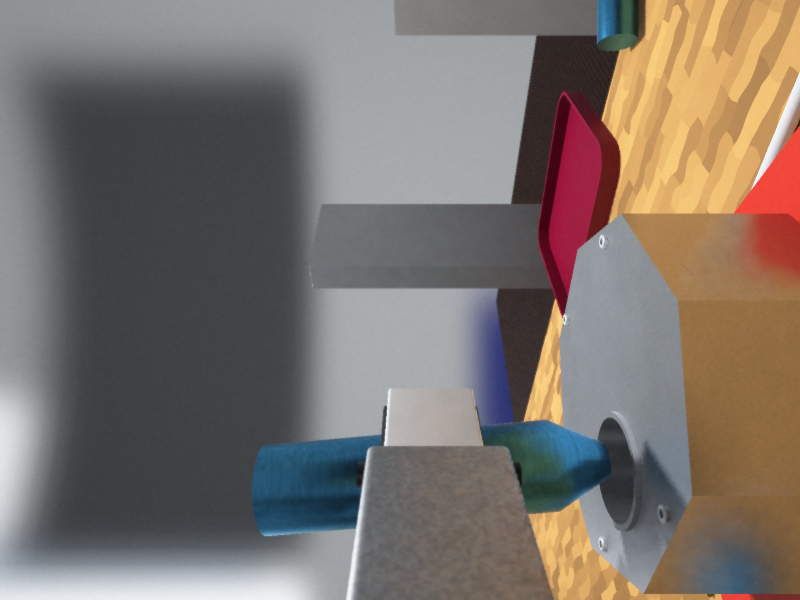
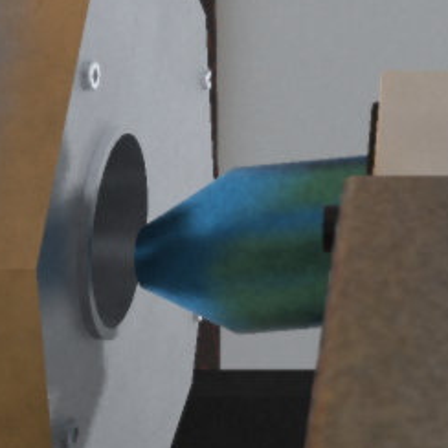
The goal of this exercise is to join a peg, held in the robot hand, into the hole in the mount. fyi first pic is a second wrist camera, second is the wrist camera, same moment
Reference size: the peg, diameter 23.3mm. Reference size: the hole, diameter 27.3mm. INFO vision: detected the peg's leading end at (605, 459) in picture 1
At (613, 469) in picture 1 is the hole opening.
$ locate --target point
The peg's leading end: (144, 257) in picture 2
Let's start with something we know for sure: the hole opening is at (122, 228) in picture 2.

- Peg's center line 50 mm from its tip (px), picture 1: (415, 476)
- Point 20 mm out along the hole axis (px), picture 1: (538, 469)
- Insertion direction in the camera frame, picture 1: [1.00, 0.00, 0.00]
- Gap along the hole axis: 3.1 mm
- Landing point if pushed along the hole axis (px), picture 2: (123, 257)
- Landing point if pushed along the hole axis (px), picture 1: (617, 459)
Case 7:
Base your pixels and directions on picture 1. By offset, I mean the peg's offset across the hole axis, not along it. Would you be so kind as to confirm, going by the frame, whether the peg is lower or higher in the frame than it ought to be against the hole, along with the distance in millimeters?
Higher, 2.5 mm
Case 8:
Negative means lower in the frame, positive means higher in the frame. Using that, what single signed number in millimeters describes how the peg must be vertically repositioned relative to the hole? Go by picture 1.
-2.5 mm
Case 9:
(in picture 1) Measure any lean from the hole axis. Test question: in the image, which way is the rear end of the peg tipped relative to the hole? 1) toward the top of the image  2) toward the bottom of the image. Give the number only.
2
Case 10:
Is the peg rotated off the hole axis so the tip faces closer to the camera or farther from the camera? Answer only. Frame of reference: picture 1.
Closer
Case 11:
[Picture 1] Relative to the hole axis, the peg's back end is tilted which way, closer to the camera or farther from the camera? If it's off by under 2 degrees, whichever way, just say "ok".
Farther
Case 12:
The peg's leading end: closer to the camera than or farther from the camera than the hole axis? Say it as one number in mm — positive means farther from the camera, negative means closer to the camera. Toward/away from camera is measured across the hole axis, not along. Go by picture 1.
-3.8
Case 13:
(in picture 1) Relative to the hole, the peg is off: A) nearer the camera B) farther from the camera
A
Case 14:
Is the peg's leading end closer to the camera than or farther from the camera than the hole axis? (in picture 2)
Farther
